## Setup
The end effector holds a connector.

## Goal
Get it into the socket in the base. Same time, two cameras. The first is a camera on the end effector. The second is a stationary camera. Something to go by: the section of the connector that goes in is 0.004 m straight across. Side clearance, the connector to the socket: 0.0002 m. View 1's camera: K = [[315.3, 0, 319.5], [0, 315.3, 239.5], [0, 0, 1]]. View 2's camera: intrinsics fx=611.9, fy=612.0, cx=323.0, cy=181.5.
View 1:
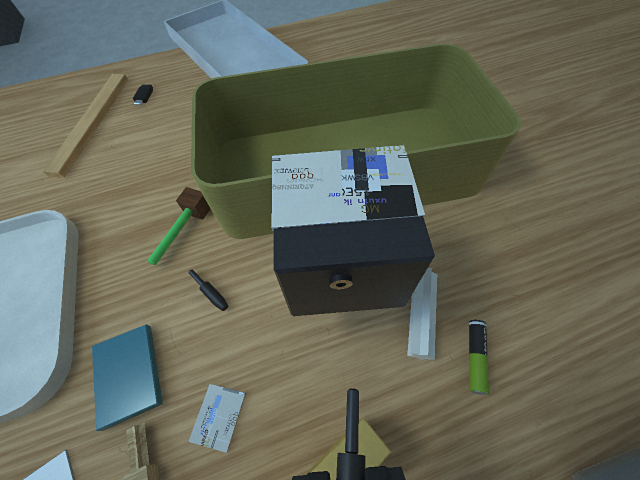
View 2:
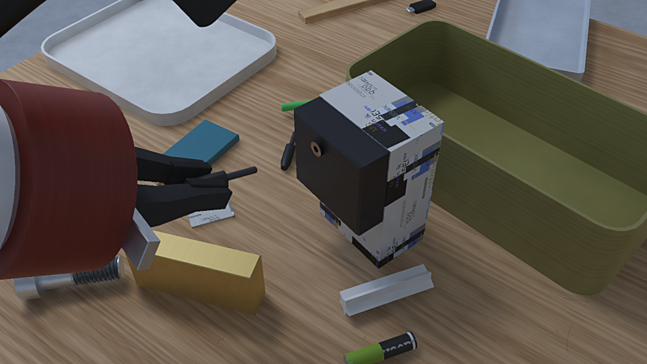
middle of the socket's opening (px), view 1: (341, 284)
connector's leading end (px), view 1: (353, 389)
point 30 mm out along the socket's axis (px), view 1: (350, 360)
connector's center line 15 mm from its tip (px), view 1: (351, 442)
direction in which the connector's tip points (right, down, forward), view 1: [0.09, -0.80, 0.60]
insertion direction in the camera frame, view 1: [-0.08, -0.86, 0.51]
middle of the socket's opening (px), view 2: (315, 149)
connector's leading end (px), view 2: (256, 169)
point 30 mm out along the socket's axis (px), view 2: (273, 171)
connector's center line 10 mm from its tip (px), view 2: (239, 173)
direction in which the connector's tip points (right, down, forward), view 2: [0.87, -0.26, 0.41]
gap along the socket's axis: 41 mm
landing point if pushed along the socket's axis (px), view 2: (315, 139)
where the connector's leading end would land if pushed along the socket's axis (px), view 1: (340, 277)
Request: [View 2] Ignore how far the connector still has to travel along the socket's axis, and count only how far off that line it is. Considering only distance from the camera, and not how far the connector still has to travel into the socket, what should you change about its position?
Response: Move it farther from the camera
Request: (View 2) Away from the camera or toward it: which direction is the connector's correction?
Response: Away from the camera.
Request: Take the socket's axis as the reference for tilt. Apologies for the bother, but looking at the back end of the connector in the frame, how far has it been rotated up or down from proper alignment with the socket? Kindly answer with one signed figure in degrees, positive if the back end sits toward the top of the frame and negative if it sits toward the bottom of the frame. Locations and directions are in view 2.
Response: +11°
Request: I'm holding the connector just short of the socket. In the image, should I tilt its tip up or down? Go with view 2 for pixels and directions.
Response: Up
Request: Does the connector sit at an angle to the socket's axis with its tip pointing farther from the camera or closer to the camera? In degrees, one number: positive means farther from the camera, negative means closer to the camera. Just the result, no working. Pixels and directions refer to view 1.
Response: 7
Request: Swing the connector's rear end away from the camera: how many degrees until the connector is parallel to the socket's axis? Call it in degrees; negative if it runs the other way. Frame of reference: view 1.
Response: 7
